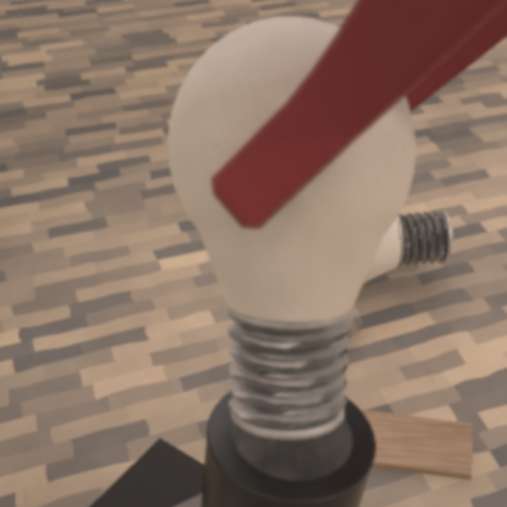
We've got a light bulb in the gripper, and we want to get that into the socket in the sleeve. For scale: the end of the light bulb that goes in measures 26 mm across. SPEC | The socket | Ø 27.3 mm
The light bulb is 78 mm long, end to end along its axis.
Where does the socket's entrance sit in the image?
(293, 433)
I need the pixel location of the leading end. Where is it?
(287, 414)
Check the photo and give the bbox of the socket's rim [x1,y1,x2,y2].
[232, 391, 352, 480]
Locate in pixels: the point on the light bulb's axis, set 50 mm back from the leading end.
(292, 180)
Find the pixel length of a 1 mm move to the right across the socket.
4.4
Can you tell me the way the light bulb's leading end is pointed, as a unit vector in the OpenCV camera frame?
[-0.04, 0.91, 0.40]
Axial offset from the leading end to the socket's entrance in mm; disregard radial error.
5.2 mm
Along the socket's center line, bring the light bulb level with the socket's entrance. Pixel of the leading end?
(284, 430)
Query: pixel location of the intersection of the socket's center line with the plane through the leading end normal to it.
(296, 417)
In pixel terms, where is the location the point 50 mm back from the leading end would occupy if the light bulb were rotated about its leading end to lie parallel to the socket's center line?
(324, 212)
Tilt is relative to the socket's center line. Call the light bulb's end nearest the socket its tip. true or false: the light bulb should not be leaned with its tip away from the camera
false
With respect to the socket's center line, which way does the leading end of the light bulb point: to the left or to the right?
Right
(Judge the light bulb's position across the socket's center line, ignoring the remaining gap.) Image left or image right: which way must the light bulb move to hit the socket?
Image right
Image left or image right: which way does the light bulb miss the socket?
Image left
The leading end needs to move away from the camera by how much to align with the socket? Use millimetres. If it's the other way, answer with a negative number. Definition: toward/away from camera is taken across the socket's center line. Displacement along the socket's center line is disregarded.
-0.2
